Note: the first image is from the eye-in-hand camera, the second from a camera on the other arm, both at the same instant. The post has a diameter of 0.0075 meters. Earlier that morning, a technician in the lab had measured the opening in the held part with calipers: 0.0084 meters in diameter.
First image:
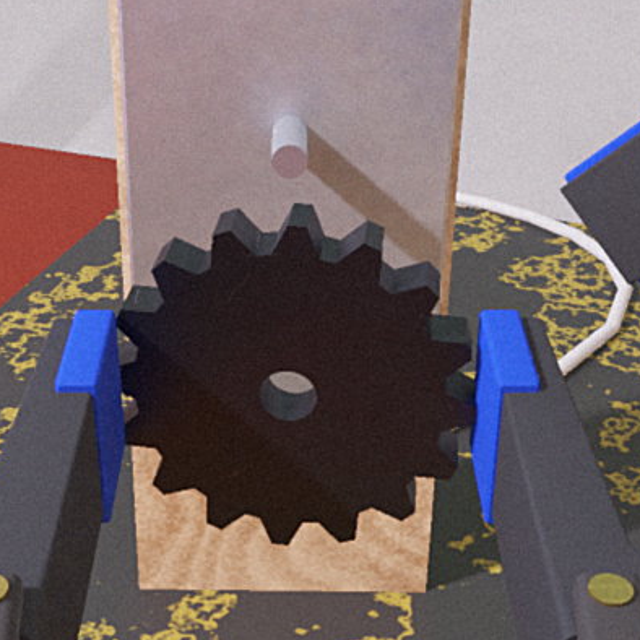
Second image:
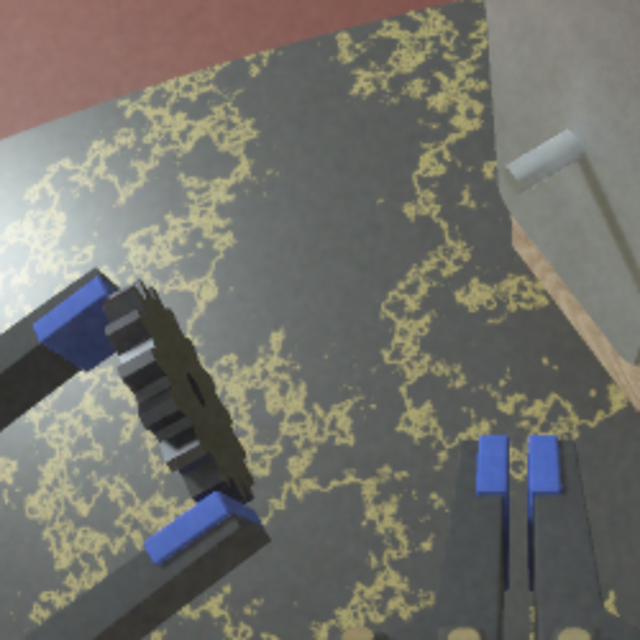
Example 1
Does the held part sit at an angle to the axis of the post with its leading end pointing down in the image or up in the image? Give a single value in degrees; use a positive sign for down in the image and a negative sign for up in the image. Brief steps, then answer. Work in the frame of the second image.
Leading end at (196, 389)
10 mm back along its center line: (157, 410)
If it were straight, that would be at (159, 415)
The difference has a component of 4.7 px up in the image
At about 4.53 px/mm, that's 4.7 / 4.53 = 1.0 mm
Its rear end leans asin(1.0 / 10) = 6° that way, so its leading end points down in the image
Answer: 6

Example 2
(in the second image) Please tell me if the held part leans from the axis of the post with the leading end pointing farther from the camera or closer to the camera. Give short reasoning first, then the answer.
If it were straight, the held part would be seen about 97° from end-on
It's seen about 100° from end-on
Its rear end leans 100 - 97 = 3° farther from the camera, so its leading end points closer to the camera
Answer: Closer

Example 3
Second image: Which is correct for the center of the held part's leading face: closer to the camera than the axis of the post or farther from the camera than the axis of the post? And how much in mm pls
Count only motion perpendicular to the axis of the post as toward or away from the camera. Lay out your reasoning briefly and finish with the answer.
The second image: leading end at (196, 389), post at (512, 180)
The first image: leading end at (294, 369), post at (289, 161)
Let g be the gap along the axis, d the offset away from the second image's camera, and s the offset downward in the second image
s ≈ 0.8 mm
In the second image it looks 81.5 mm out along the axis: 0.97 g + 0.26 d = 81.5
In the first image it looks 31.1 mm out along the axis: 0.37 g + 0.84 d + 0.39 s = 31.1
Solving: g = 84.1 mm, d = -0.4 mm
Answer: Closer, 0.4 mm
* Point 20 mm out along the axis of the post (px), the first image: (289, 200)
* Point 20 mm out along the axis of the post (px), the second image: (438, 226)
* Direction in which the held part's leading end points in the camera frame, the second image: [0.88, -0.46, 0.10]
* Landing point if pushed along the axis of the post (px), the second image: (514, 183)
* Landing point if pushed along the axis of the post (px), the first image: (294, 161)
